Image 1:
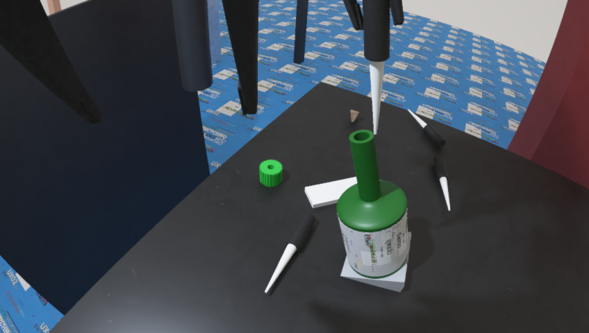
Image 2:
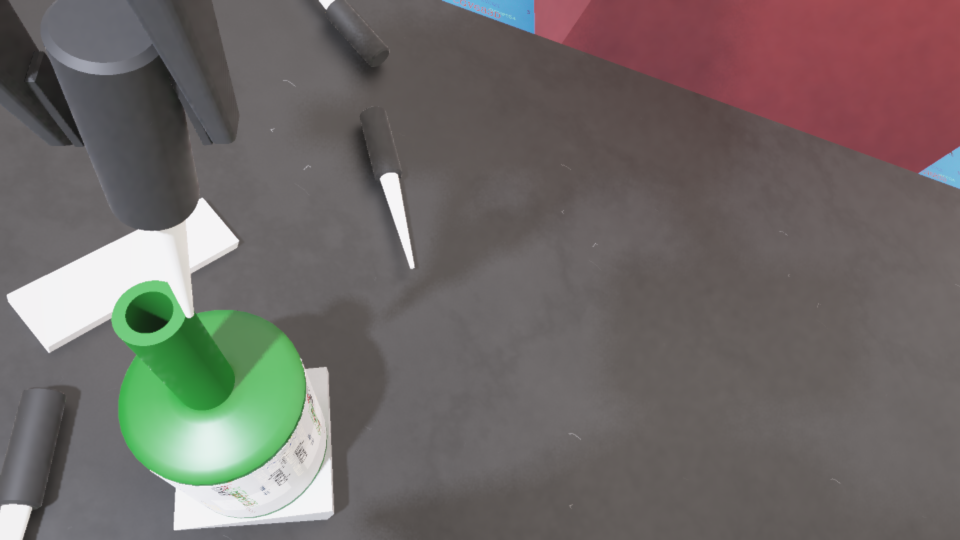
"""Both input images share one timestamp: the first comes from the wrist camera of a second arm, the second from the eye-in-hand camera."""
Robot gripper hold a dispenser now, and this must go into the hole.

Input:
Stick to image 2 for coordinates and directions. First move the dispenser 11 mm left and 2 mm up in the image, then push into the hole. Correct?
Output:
Not yet. Swing the dispenser's rear end 9° left, pivoting on its tip. Then make that move, and guide it straight in.
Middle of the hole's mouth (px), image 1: (361, 136)
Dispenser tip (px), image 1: (375, 133)
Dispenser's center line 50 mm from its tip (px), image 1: (376, 62)
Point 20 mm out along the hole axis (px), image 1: (357, 110)
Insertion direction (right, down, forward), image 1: [0.24, 0.79, 0.57]
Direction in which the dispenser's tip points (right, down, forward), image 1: [0.11, 0.76, 0.64]
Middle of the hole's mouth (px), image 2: (149, 312)
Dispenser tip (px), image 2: (189, 313)
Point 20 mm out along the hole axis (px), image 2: (119, 274)
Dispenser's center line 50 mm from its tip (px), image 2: (157, 204)
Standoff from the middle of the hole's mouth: 4 mm
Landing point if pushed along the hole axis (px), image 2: (194, 320)
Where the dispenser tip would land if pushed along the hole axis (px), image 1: (376, 138)
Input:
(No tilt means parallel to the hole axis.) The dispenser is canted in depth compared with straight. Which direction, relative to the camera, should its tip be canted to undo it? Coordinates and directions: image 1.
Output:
Toward the camera
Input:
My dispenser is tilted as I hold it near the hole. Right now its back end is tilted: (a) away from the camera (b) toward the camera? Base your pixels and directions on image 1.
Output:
b
